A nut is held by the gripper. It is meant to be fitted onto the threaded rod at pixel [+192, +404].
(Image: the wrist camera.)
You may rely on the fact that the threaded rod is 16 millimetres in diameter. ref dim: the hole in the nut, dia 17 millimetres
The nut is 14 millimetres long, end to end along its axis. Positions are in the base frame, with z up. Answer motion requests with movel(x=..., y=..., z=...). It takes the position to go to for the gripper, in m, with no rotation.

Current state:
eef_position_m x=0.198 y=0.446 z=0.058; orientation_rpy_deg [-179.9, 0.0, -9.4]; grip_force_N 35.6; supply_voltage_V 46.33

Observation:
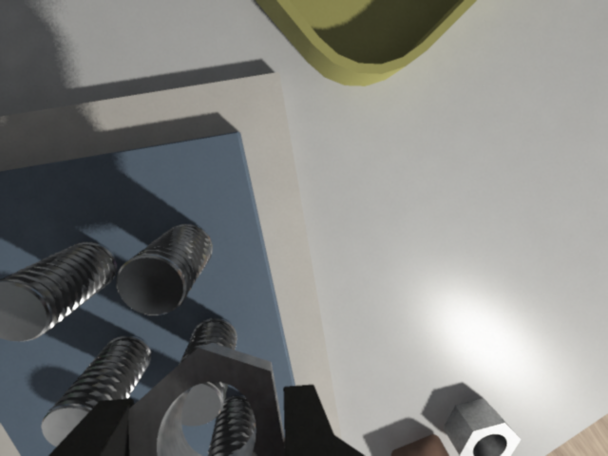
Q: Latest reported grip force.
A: 35.6 N

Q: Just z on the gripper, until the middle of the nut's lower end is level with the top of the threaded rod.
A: movel(x=0.198, y=0.446, z=0.048)
